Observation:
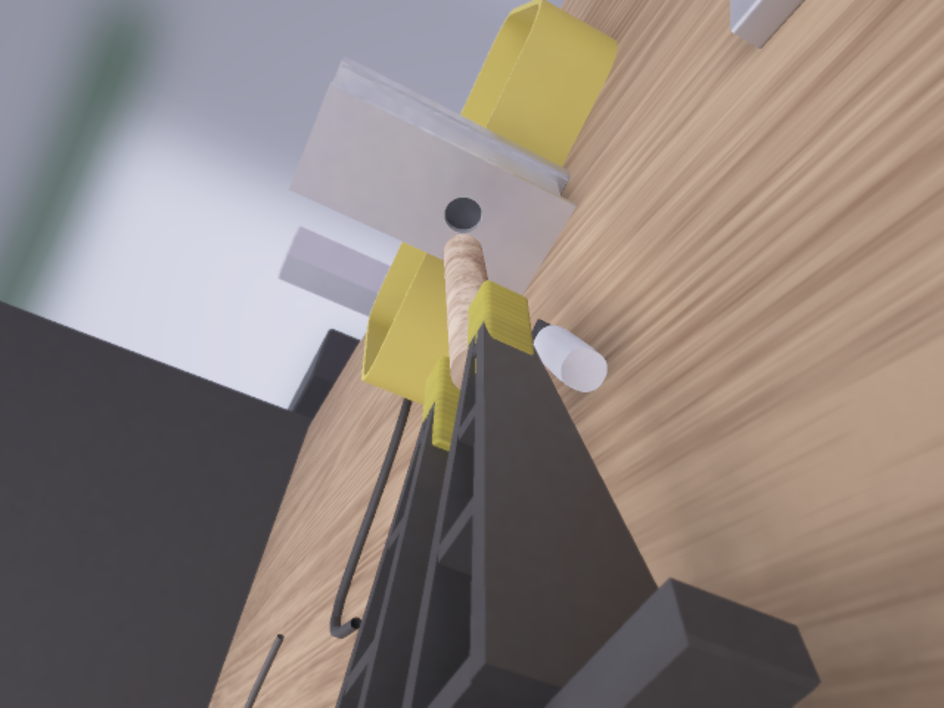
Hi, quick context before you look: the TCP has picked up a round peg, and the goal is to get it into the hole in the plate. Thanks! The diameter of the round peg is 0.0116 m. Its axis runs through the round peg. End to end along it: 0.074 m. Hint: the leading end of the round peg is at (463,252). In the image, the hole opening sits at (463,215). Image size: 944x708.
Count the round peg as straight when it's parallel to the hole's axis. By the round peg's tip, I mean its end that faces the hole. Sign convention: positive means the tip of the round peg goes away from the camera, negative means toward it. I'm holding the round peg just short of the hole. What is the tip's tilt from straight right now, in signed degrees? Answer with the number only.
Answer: 5

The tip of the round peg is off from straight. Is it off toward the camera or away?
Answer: away

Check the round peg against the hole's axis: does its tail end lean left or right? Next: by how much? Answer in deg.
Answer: 3° right

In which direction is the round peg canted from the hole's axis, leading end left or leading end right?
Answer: Left

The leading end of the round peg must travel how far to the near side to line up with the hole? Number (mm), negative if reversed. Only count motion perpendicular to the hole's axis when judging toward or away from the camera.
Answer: -0.3

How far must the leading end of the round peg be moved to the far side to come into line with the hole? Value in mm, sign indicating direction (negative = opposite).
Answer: 0.3
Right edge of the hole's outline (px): (482,215)
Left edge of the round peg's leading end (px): (443,252)
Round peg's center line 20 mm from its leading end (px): (466,277)
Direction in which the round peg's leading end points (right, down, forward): [-0.06, -0.46, 0.89]
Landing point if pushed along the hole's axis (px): (463,214)
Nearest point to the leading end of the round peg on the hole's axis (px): (462,254)
